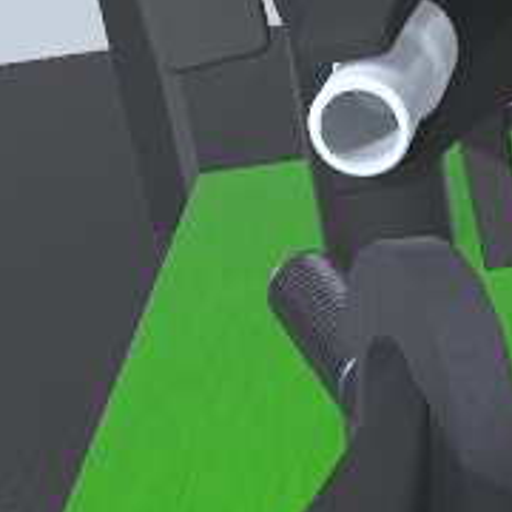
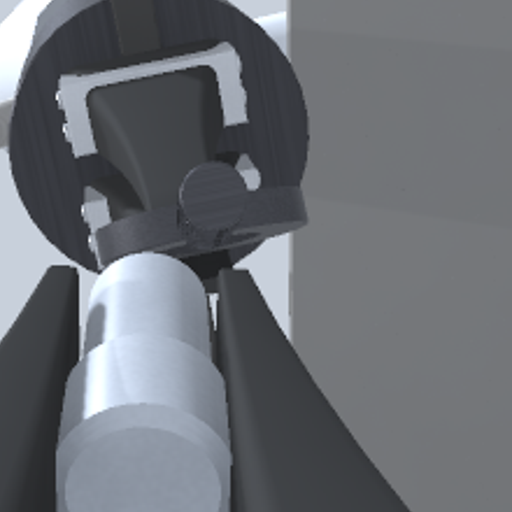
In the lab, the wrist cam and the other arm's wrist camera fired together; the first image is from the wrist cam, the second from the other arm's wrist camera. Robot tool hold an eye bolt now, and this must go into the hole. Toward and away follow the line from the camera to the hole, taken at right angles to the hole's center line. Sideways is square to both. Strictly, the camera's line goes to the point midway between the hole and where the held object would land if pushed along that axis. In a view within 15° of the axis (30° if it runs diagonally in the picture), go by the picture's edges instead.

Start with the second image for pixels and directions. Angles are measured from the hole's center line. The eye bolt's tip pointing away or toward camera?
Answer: toward
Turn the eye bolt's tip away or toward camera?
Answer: away
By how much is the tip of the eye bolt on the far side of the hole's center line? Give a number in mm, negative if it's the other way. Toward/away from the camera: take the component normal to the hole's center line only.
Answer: -2.3
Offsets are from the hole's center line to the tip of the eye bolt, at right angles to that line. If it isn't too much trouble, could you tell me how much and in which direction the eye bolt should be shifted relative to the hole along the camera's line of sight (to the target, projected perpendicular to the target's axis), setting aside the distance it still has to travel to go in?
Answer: 2.3 mm away from the camera
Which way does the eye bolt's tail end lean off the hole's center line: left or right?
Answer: left
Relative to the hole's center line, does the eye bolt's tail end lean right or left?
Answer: left
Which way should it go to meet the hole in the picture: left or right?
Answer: Left
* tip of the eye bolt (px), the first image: (306, 287)
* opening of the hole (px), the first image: (359, 128)
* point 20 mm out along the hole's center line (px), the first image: (329, 183)
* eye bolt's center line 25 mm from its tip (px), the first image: (367, 365)
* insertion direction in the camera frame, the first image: [0.13, -0.47, 0.88]
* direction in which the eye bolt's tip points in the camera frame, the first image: [-0.34, -0.36, 0.87]
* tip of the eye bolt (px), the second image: (214, 195)
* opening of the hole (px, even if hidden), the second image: (148, 305)
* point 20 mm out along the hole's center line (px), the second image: (150, 241)
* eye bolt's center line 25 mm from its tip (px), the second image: (206, 216)
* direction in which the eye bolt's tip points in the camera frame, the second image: [-0.01, -0.06, -1.00]
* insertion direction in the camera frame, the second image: [-0.02, 0.41, -0.91]
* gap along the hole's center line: 30.3 mm
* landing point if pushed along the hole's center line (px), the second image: (223, 285)
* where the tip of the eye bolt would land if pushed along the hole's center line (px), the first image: (353, 192)
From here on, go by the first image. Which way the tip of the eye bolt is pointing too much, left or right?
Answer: It points too much to the left.
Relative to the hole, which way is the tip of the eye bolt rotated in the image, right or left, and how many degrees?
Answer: Left, 21.4 degrees
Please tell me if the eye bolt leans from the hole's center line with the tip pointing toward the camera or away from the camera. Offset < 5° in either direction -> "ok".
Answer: away
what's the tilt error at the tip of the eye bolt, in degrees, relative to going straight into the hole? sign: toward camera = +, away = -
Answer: -18.2°
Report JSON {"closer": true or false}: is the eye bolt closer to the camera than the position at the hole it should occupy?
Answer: {"closer": false}
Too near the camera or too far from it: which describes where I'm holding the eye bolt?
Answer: Too far from it.
